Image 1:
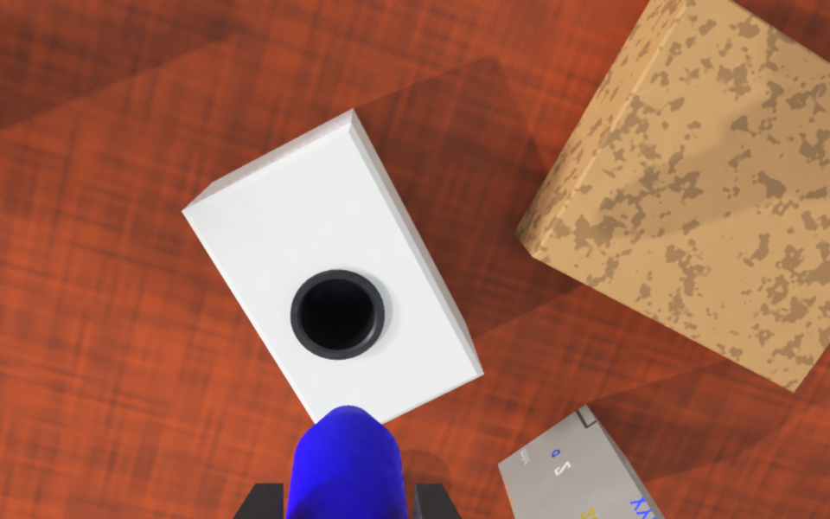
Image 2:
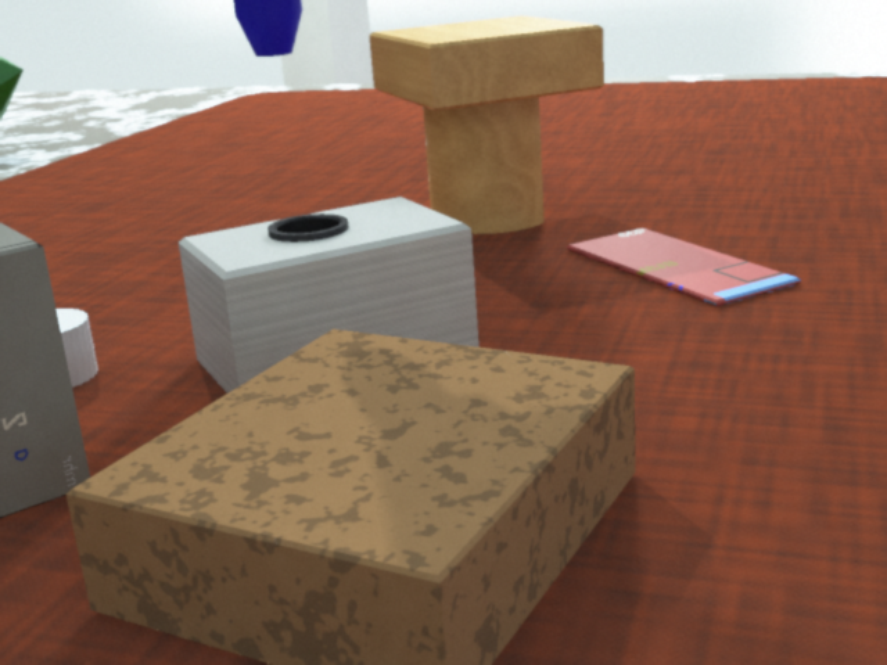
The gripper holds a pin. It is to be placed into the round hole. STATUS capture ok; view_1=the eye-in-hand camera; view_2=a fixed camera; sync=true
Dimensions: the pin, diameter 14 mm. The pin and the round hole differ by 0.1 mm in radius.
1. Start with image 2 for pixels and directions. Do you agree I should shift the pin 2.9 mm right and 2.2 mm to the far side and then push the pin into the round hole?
Yes. It's already straight, so go ahead.
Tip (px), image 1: (347, 429)
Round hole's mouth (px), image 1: (337, 316)
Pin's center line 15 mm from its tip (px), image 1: (347, 492)
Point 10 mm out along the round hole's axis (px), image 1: (335, 337)
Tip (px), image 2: (274, 54)
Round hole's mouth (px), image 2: (307, 224)
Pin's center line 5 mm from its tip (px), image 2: (271, 29)
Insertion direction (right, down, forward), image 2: [0.07, 0.93, 0.35]
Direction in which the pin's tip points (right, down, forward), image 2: [0.07, 0.93, 0.36]
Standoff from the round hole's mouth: 37.7 mm
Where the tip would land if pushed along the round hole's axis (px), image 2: (295, 227)
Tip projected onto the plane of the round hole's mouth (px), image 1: (351, 329)
